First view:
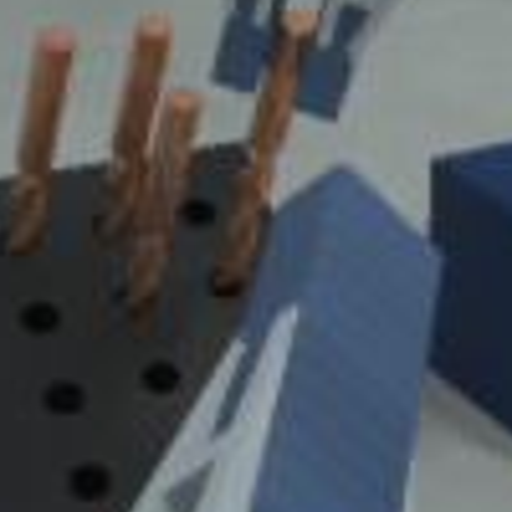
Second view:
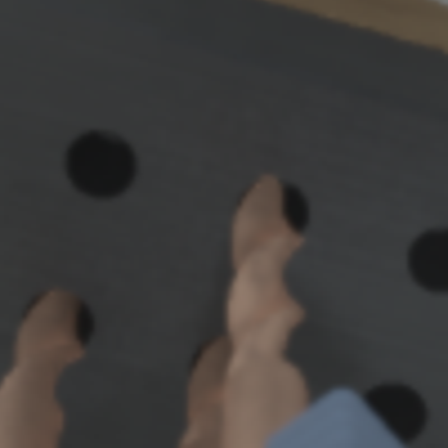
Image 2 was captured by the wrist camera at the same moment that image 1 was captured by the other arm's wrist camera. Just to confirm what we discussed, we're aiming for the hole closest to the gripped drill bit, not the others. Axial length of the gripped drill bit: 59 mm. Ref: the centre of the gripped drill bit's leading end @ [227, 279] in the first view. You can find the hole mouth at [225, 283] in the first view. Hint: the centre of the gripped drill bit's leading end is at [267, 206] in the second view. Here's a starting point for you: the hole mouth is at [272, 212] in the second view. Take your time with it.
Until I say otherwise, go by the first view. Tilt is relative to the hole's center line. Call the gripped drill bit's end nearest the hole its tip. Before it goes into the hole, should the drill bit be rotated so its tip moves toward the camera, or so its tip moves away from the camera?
It should be rotated so its tip moves toward the camera.
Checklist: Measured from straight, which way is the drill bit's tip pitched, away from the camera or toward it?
The tip is pitched 3° away from the camera.
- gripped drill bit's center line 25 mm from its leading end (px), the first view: [255, 177]
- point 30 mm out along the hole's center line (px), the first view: [261, 152]
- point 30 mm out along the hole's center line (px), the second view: [255, 364]
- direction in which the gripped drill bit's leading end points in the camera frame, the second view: [0.00, -0.38, 0.92]
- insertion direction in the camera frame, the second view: [0.04, -0.35, 0.94]
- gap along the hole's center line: 0.3 mm
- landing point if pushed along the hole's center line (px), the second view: [267, 205]
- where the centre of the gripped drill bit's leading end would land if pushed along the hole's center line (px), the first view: [226, 280]
